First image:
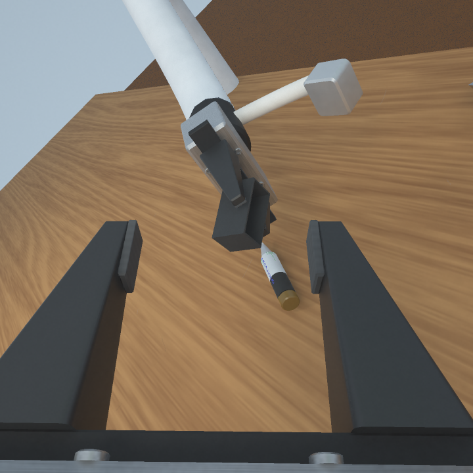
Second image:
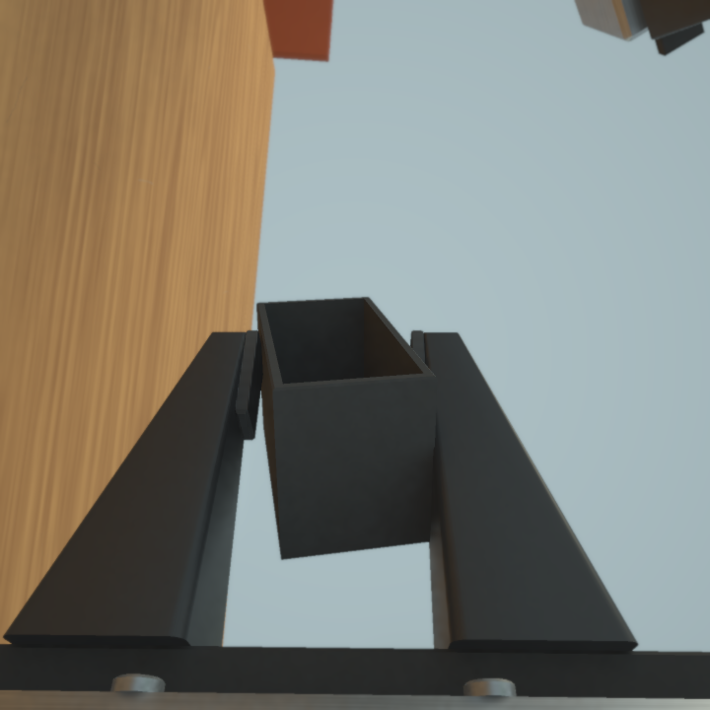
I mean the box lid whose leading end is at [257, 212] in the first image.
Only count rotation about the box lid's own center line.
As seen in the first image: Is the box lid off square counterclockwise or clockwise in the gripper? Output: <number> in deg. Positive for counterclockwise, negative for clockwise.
12
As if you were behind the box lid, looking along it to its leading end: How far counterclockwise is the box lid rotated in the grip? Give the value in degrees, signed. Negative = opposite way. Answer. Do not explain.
-12
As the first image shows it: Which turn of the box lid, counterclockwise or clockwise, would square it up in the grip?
clockwise
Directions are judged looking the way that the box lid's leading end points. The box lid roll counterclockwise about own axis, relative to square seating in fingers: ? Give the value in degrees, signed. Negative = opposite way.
-12
